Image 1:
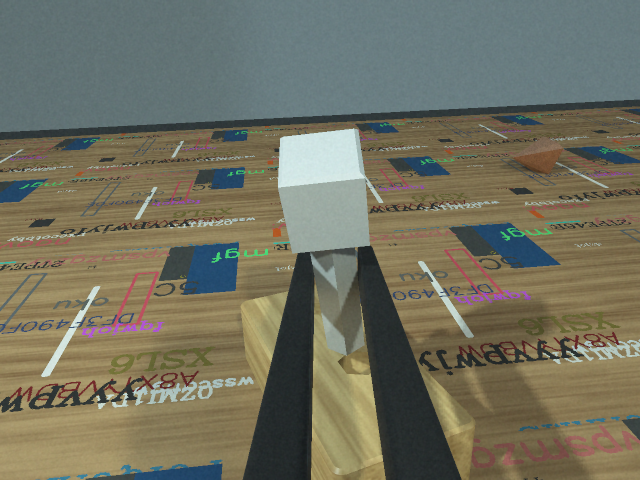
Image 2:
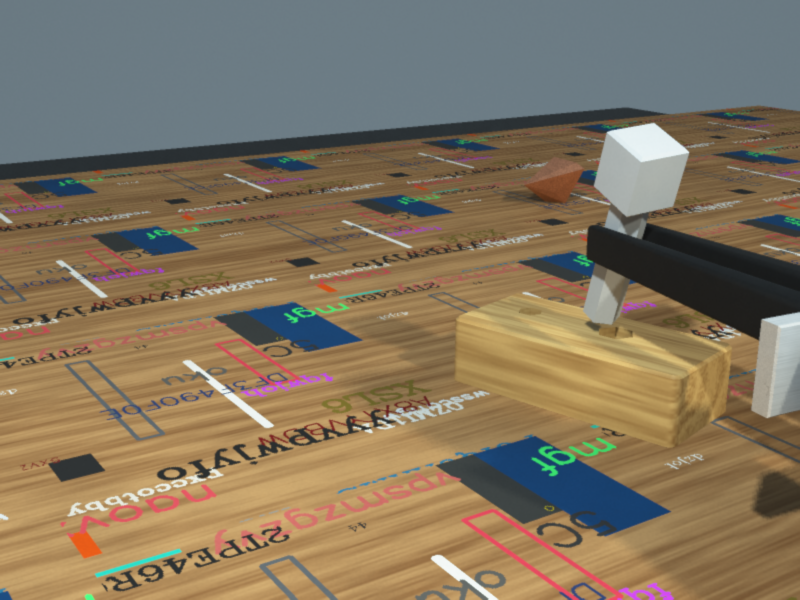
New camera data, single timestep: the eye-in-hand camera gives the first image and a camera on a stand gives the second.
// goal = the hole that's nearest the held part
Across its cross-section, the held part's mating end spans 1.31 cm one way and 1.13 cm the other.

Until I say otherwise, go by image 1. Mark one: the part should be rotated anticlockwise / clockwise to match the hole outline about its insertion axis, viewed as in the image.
anticlockwise

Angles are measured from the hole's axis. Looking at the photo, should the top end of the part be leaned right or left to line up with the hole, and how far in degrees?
Right, 4°

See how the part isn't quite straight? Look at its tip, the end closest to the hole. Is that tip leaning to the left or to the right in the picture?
Right

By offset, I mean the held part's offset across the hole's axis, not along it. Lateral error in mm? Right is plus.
-4 mm

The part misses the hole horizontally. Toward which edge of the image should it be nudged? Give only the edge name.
right

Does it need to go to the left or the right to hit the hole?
right

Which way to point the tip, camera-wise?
Toward the camera.

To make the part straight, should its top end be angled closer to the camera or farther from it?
It should be angled farther from the camera.

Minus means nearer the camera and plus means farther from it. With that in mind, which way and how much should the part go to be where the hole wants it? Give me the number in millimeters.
-4 mm

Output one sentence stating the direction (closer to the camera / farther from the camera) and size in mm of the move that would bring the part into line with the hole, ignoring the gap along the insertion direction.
Move it 4 mm closer to the camera.

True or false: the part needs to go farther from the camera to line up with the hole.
False
